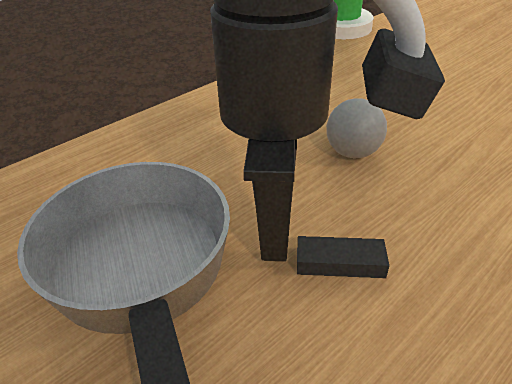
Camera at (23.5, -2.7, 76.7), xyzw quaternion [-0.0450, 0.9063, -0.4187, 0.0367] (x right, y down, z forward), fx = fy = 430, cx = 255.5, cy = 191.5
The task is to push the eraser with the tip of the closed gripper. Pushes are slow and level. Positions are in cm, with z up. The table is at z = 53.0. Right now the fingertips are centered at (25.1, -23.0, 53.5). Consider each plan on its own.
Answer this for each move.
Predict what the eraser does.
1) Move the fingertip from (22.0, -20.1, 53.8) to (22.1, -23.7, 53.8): It slides, and turns clockwise by about 35° (seen from above).
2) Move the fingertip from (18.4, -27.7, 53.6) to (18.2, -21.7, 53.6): It slides, and turns clockwise by about 50° (seen from above).
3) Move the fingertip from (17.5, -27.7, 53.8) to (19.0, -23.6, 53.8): It slides, and turns clockwise by about 15° (seen from above).
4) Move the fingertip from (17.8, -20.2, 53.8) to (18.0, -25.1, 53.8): It slides, and turns counterclockwise by about 50° (seen from above).
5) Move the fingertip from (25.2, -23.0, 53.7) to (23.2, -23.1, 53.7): It slides along with almost no turn.
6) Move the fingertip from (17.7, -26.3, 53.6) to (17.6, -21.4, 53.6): It slides, and turns clockwise by about 50° (seen from above).
